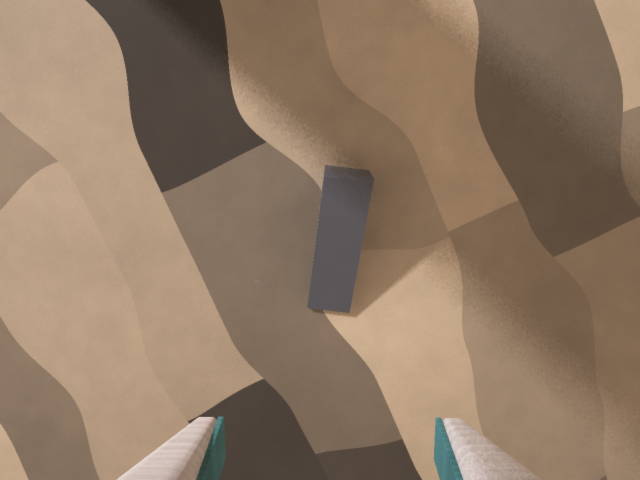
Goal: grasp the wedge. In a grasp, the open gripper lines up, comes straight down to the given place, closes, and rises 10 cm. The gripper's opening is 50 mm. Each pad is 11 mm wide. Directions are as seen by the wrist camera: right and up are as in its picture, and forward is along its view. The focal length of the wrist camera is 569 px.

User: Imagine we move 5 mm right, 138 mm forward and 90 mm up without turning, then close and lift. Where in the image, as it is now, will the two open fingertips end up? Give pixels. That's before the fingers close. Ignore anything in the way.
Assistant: (284, 151) and (388, 151)

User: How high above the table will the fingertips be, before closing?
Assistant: 10 mm

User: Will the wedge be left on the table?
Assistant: Yes.

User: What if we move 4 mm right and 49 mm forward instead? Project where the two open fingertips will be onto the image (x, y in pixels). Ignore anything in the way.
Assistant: (262, 384) and (416, 385)
